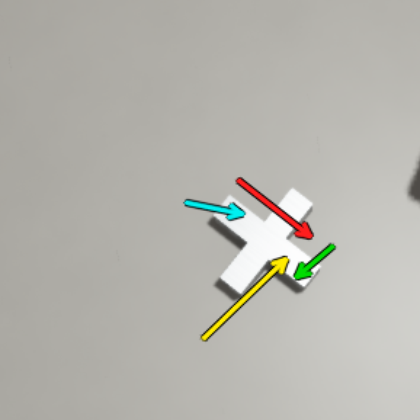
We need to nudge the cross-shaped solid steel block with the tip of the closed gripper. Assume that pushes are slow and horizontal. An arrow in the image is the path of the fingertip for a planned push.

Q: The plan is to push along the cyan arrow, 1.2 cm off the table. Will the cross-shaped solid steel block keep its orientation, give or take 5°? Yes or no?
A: No
